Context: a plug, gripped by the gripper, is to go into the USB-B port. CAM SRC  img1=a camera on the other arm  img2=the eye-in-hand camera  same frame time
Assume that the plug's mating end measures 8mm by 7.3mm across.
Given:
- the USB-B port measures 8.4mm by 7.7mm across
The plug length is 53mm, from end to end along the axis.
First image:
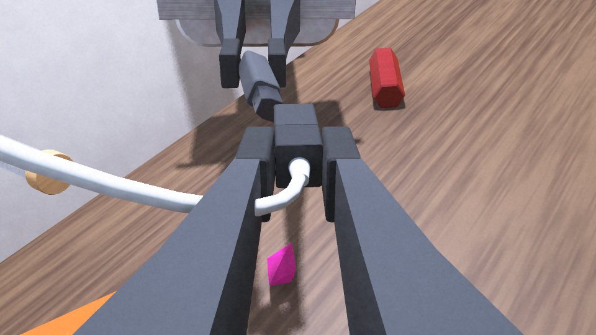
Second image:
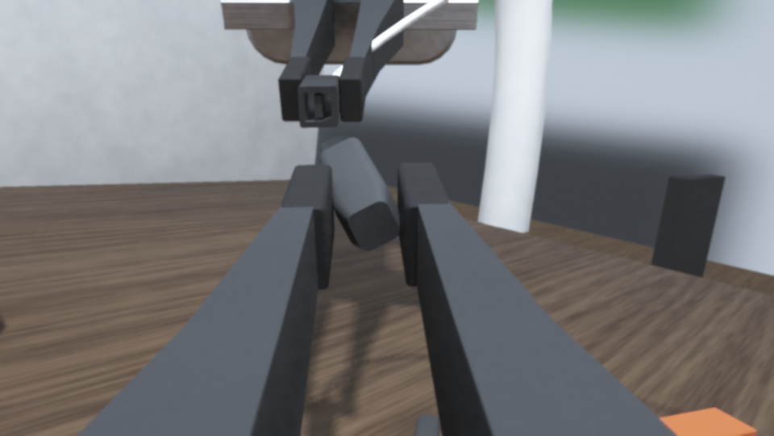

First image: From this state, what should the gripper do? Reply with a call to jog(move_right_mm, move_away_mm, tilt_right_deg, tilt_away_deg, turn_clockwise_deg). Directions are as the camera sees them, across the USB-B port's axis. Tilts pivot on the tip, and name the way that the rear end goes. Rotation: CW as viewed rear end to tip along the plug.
jog(7.5, -6.1, 8, 1, 24)
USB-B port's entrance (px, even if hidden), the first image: (293, 123)
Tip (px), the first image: (268, 109)
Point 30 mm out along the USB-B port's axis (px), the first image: (289, 85)
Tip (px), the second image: (340, 150)
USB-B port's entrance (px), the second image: (318, 107)
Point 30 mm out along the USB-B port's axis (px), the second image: (309, 130)
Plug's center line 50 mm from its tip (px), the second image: (371, 220)
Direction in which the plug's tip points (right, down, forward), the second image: [-0.18, -0.35, 0.92]
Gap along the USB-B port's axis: 2.55 cm
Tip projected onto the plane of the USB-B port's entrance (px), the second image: (343, 128)
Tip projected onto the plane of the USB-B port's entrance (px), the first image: (269, 144)
